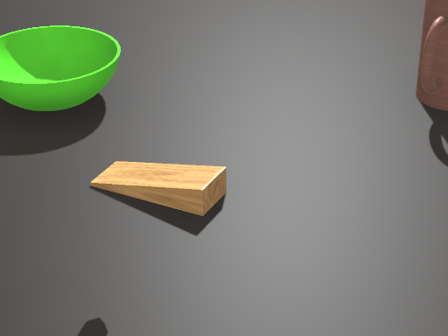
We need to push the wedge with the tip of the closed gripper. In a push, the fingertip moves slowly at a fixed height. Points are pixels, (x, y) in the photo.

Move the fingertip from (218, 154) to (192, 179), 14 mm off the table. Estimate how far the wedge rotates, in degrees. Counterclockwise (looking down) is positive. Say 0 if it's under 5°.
-18
